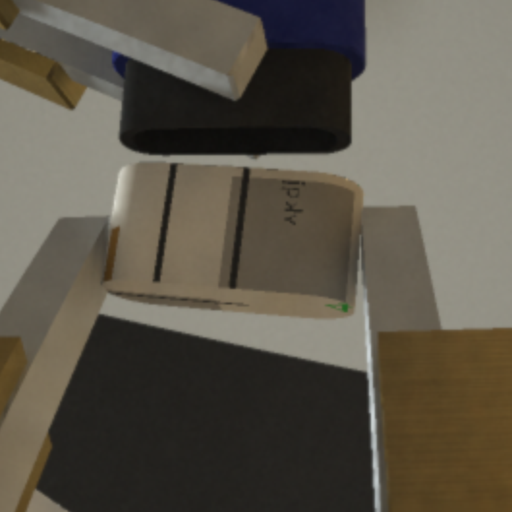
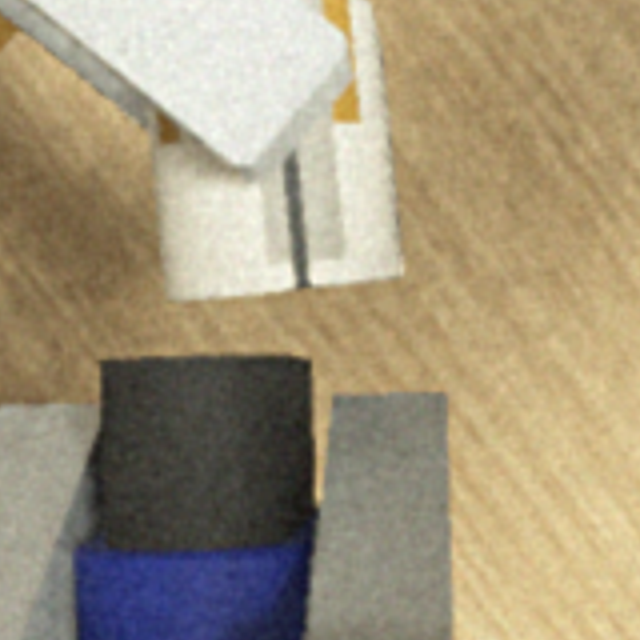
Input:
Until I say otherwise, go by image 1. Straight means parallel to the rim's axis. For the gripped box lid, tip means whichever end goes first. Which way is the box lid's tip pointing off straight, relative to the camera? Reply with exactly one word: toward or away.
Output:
away

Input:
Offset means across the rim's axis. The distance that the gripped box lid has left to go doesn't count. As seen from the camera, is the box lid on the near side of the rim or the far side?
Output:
far

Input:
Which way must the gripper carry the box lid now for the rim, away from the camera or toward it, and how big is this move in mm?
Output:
Toward the camera, 8.9 mm.

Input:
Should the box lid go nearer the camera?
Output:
Yes

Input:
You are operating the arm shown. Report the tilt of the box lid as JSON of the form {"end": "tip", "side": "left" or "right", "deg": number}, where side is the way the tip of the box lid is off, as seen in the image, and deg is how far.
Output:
{"end": "tip", "side": "right", "deg": 5}

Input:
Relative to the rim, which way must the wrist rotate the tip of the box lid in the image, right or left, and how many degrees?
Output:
Left, 5 degrees

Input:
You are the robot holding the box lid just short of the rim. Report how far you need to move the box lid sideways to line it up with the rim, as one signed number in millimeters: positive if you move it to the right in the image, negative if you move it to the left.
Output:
-1.9 mm

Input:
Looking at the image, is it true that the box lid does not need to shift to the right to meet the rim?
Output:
Yes
